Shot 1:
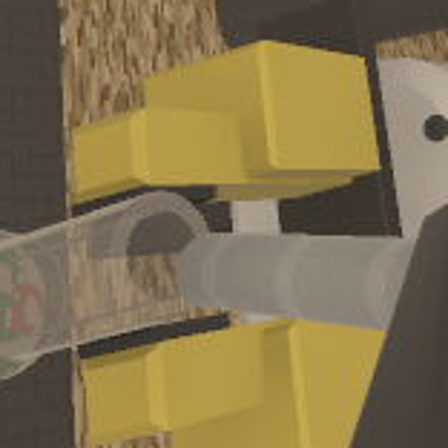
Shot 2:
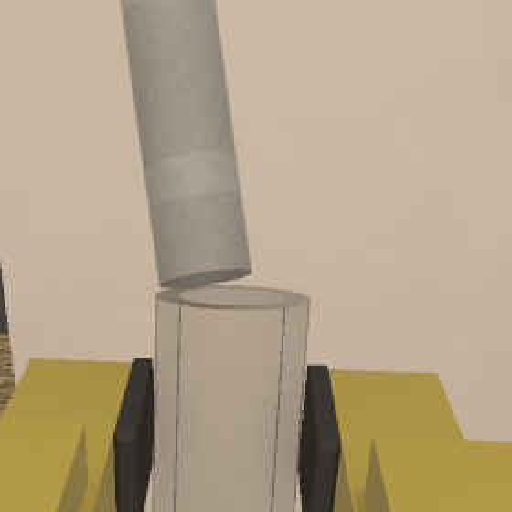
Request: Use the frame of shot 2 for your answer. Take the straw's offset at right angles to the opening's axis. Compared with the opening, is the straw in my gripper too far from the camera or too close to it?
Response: It's too close to the camera.

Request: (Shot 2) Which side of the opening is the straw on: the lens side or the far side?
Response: the lens side

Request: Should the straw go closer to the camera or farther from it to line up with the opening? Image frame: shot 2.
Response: Farther

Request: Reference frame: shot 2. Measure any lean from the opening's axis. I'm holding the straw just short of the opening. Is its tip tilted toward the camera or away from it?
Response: Toward the camera.

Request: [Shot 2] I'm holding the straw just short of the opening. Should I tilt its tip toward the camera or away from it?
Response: Away from the camera.

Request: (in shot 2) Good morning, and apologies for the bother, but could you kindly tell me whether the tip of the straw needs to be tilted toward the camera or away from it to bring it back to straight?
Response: Away

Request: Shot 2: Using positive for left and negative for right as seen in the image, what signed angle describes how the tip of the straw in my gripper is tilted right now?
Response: -10°

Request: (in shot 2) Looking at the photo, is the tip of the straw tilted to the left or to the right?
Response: To the right.

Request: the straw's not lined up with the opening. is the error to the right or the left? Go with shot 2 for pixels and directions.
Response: to the left

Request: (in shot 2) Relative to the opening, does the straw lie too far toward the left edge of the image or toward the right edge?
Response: It lies too far toward the left edge.

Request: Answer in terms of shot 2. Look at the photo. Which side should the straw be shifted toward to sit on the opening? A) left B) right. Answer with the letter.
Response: B
